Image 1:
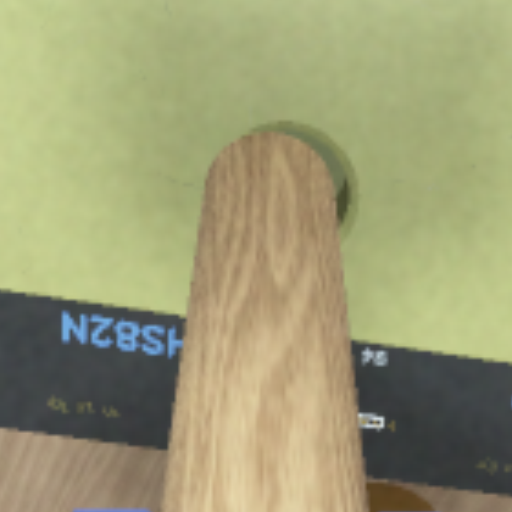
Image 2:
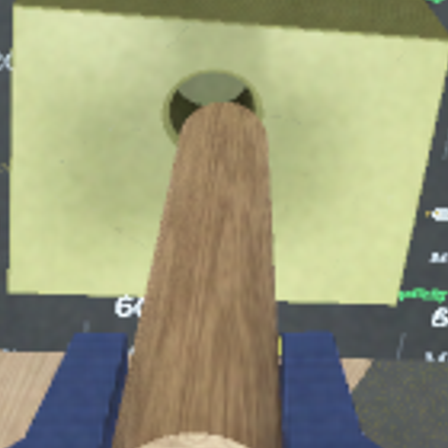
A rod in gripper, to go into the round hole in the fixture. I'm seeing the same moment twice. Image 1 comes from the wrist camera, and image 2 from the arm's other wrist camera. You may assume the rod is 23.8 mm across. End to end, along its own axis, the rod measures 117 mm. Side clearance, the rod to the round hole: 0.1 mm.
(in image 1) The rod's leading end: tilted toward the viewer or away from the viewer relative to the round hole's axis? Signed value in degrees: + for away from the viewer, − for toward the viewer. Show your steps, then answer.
If it were straight, the rod would be seen about 17° from end-on
It's seen about 24° from end-on
Its rear end leans 24 - 17 = 7° away from the viewer, so its leading end points toward the viewer
Final answer: -7
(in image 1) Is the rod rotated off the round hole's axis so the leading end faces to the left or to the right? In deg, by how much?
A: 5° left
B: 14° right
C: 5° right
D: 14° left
A
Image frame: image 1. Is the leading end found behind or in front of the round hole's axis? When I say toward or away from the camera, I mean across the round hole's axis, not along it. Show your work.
Image 1: leading end at (269, 198), round hole at (286, 197)
Image 2: leading end at (223, 144), round hole at (212, 114)
Let g be the gap along the axis, d the offset away from image 1's camera, and s the offset to the right in image 1
s ≈ -3.1 mm
In image 1 it looks 0.7 mm out along the axis: 0.29 g + 0.96 d + 0.03 s = 0.7
In image 2 it looks 7.8 mm out along the axis: 0.48 g - 0.85 d - 0.19 s = 7.8
Solving: g = 10.7 mm, d = -2.4 mm
Final answer: in front
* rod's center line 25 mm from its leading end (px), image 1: (268, 264)
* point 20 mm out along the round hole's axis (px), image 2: (214, 153)
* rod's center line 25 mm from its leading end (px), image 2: (220, 186)
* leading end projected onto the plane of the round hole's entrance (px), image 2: (222, 124)
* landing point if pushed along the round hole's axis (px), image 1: (273, 181)
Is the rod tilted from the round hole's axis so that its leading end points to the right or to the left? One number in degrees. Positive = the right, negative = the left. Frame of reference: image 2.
3
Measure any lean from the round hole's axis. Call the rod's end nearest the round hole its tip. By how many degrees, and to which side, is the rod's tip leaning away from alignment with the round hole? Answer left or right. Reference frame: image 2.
3 degrees, right
